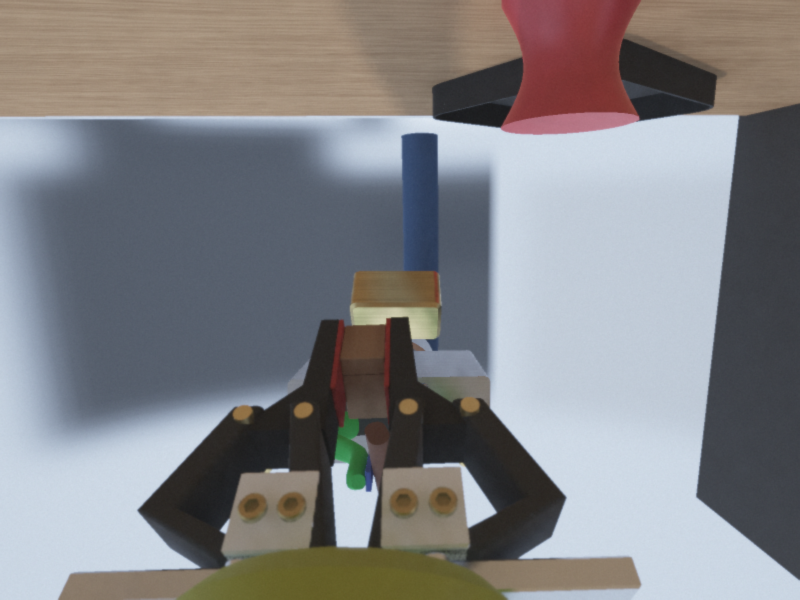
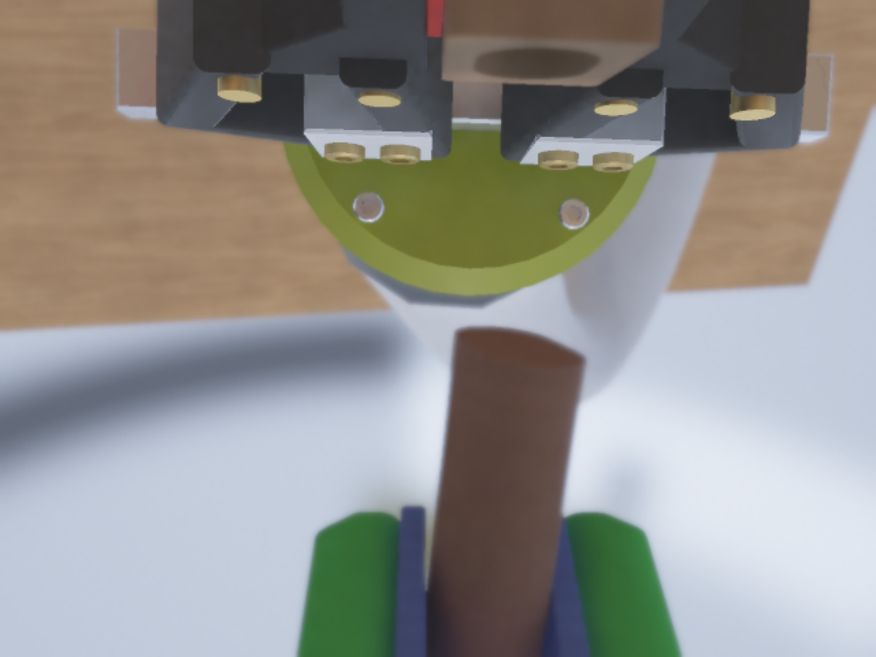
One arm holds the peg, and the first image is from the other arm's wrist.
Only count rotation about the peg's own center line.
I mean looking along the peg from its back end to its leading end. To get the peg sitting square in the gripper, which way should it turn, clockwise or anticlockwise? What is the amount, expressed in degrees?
anticlockwise, 22.3°
